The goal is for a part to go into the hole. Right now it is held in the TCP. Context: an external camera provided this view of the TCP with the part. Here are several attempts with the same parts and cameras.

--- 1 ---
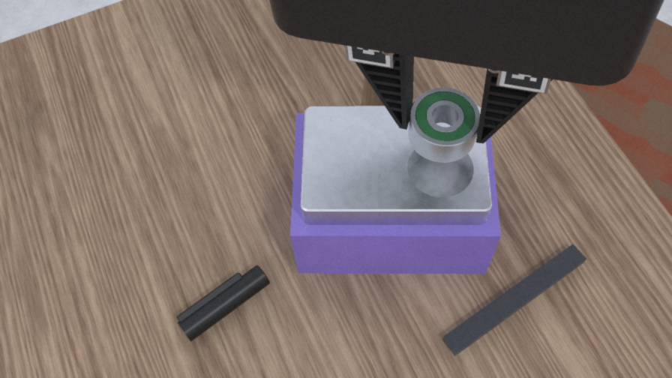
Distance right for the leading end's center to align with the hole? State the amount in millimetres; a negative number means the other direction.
2.1
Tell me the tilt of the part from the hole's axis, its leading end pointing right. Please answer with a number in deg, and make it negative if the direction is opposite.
-0.2
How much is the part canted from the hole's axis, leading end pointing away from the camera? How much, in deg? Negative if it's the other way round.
0.2
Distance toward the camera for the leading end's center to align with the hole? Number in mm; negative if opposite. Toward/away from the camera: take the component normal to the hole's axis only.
6.6
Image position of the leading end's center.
[441, 133]
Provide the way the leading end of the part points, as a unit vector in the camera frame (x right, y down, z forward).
[0.03, 0.47, 0.88]

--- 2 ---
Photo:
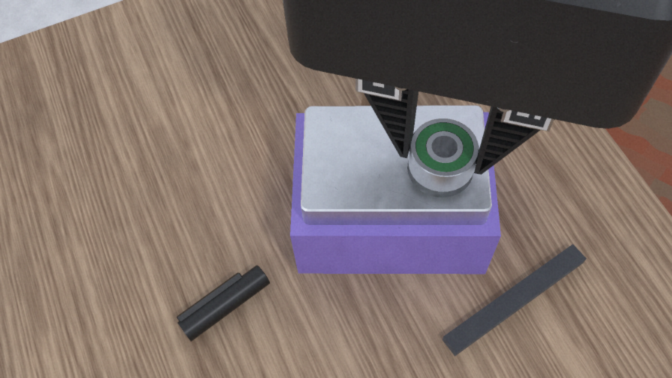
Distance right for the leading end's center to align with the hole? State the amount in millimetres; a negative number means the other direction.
0.0
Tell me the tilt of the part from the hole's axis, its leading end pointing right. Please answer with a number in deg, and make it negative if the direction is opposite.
0.0
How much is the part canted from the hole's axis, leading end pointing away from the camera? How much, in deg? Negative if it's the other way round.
0.0
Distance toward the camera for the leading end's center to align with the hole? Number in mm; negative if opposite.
0.0
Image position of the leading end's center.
[441, 162]
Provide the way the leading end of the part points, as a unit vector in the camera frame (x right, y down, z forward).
[0.03, 0.47, 0.88]

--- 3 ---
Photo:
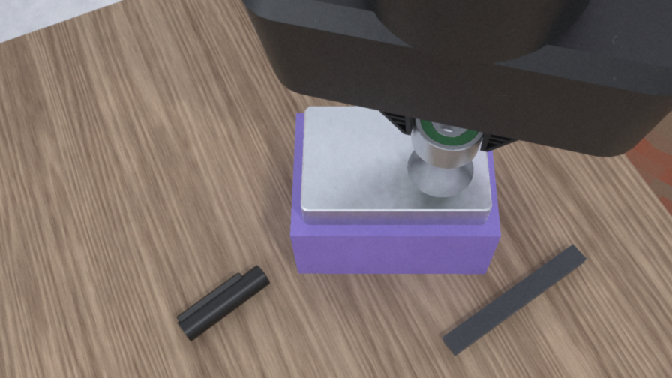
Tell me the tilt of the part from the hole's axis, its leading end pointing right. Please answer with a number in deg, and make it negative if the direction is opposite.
-2.4
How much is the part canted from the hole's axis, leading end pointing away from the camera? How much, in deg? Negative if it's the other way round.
-3.3
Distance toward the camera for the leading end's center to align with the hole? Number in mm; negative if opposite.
2.7
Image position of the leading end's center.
[445, 139]
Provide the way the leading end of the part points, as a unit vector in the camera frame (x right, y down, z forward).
[-0.02, 0.51, 0.86]

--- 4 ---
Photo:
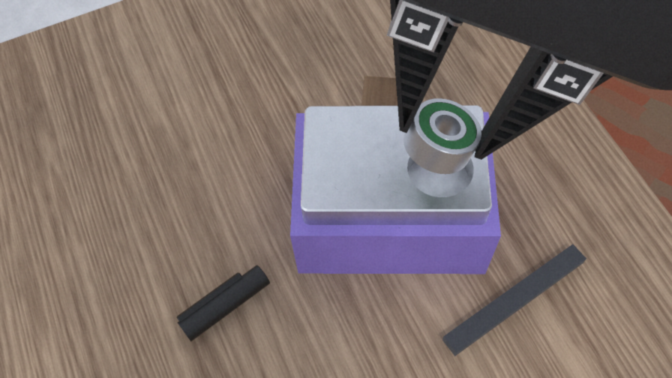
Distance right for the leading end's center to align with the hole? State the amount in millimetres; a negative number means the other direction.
3.2
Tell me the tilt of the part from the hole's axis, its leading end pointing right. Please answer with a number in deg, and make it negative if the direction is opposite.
-12.6
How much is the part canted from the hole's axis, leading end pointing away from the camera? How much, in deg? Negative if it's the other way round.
-11.0
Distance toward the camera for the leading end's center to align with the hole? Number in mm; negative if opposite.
-3.2
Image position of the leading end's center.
[436, 146]
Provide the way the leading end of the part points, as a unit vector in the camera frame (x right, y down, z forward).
[-0.22, 0.57, 0.79]

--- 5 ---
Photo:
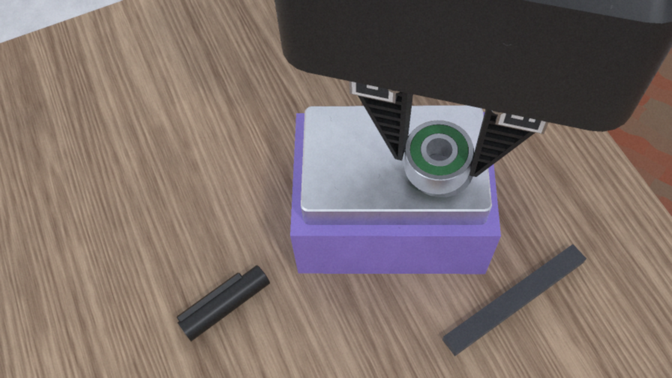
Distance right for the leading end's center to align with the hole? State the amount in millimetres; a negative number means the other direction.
1.7
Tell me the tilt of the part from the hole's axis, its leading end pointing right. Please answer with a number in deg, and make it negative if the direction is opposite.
0.9
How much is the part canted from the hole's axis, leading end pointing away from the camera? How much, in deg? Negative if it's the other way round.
2.5
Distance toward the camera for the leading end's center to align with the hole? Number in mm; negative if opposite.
-1.7
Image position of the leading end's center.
[437, 164]
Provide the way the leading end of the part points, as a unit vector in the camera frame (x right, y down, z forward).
[0.06, 0.43, 0.90]

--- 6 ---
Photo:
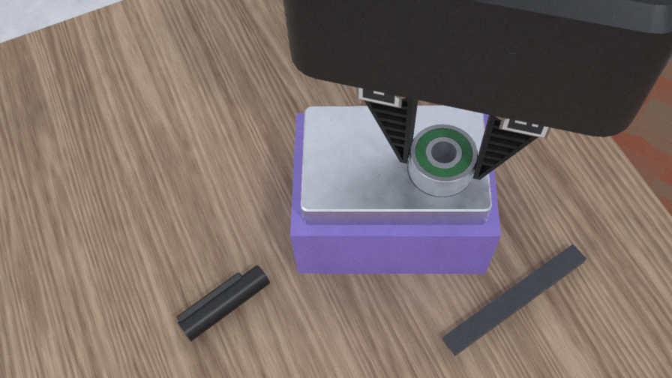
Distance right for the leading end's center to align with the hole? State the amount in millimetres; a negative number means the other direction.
-0.2
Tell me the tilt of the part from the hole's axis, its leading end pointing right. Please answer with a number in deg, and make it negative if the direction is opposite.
0.0
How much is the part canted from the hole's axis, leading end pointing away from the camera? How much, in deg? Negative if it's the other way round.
0.1
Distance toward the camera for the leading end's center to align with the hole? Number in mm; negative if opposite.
0.1
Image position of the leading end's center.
[440, 167]
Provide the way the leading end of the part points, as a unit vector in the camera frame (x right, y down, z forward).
[0.03, 0.47, 0.88]

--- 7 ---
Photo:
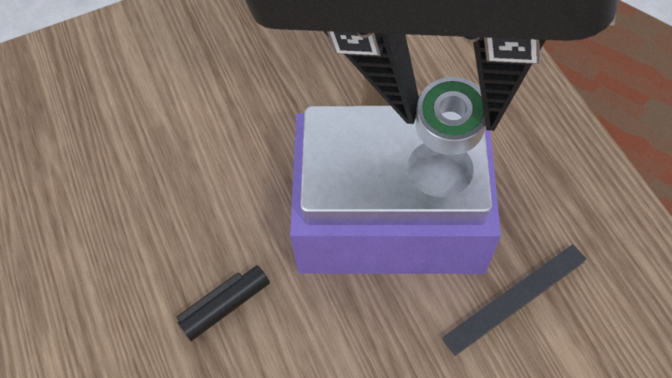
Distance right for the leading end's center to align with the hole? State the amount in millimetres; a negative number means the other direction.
-0.5
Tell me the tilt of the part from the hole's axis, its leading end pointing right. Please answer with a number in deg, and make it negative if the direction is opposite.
0.1
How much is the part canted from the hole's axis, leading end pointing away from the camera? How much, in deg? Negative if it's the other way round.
6.1
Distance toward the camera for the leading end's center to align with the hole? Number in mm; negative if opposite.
6.3
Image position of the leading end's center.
[450, 123]
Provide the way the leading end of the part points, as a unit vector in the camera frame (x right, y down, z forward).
[0.06, 0.37, 0.93]

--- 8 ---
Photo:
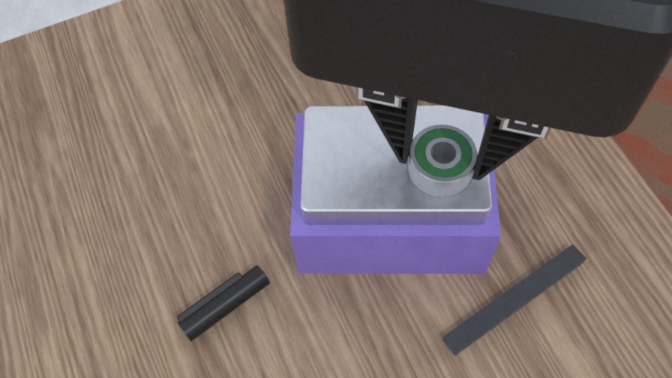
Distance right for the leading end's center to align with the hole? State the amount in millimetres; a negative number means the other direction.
0.0
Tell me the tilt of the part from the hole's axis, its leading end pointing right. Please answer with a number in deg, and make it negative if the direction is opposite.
-0.2
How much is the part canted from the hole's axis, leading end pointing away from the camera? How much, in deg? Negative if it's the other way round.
0.0
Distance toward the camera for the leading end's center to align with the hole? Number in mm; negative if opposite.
-0.2
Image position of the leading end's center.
[440, 168]
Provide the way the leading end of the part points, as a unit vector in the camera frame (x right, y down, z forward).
[0.03, 0.47, 0.88]
